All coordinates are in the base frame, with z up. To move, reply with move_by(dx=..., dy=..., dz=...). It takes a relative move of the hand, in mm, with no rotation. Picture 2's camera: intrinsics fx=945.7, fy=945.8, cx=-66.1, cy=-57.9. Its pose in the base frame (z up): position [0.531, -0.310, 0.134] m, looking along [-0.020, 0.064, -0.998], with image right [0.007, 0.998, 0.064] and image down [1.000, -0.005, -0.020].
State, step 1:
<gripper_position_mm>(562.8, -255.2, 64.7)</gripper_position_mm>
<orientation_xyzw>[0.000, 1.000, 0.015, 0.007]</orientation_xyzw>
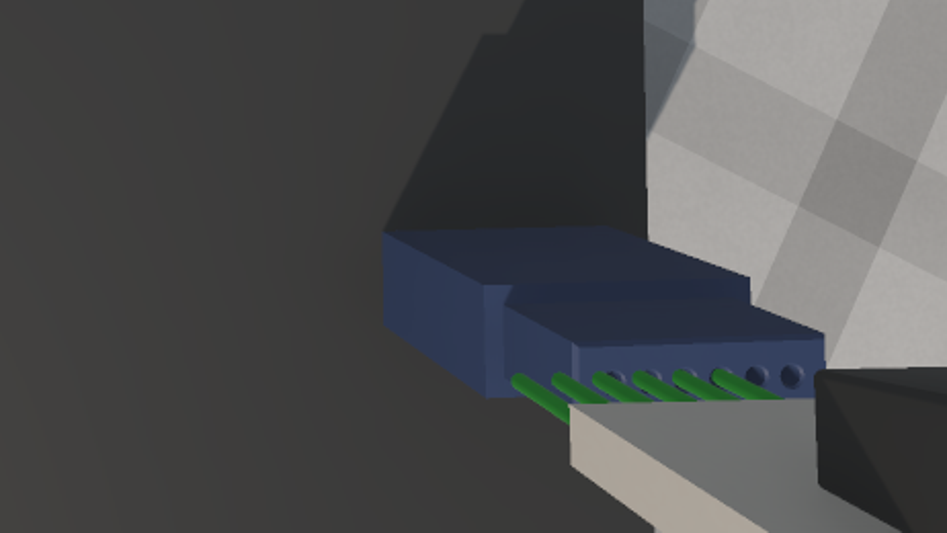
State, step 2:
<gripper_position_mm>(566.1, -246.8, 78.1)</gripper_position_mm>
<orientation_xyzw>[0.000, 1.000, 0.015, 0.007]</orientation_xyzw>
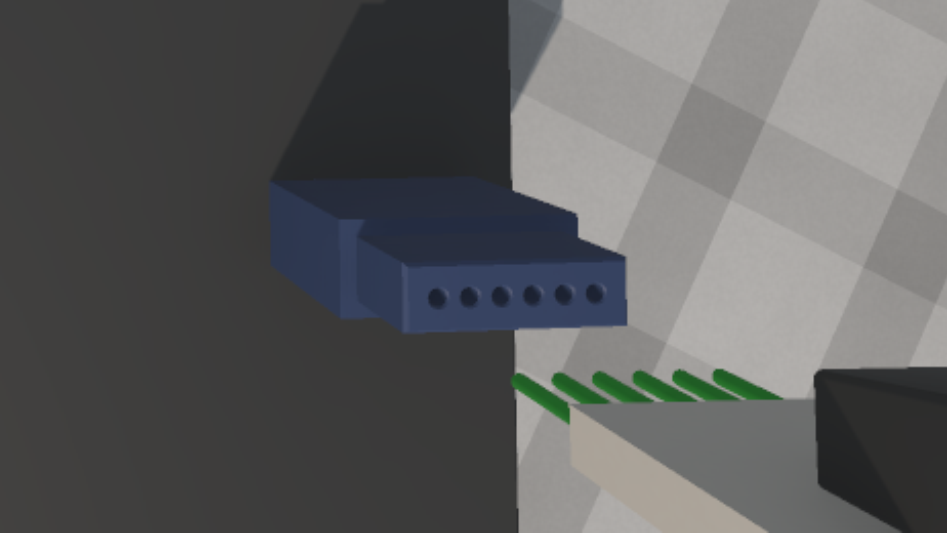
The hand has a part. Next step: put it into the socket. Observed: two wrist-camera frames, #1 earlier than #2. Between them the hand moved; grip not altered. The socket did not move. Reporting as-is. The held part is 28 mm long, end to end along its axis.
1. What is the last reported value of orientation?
[0.000, 1.000, 0.015, 0.007]
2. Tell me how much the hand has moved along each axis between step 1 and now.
(3.3, 8.4, 13.4)
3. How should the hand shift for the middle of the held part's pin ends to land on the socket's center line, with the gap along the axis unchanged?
move_by(dx=0.1, dy=5.1, dz=0.0)
